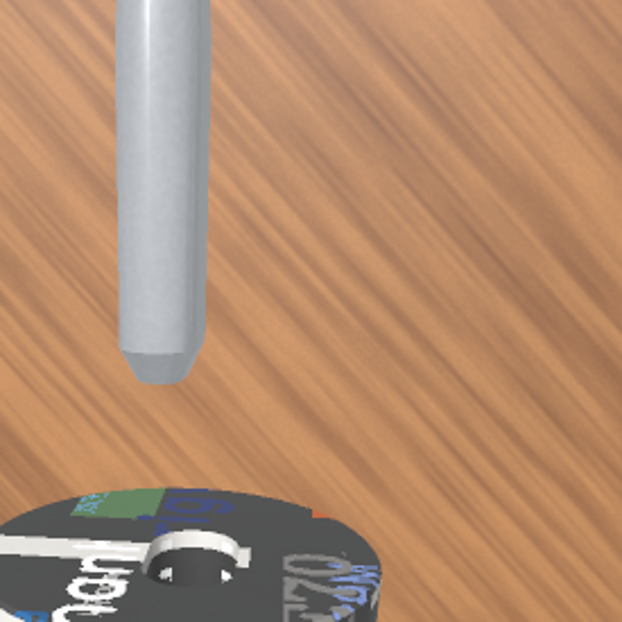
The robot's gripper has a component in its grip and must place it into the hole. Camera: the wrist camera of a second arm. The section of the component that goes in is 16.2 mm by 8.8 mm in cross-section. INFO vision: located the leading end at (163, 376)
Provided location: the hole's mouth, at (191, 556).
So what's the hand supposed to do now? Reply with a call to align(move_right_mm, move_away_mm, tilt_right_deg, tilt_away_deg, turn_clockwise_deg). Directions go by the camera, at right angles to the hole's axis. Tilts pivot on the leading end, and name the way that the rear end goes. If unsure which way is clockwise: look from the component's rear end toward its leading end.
align(3.8, -0.6, 0, 0, -4)
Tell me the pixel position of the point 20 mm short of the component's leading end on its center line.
(164, 199)
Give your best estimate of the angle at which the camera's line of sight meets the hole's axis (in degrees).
68
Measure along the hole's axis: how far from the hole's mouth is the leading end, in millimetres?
23.3 mm
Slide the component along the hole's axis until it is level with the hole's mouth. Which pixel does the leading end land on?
(162, 554)
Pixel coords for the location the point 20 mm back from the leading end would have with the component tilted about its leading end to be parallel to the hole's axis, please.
(164, 199)
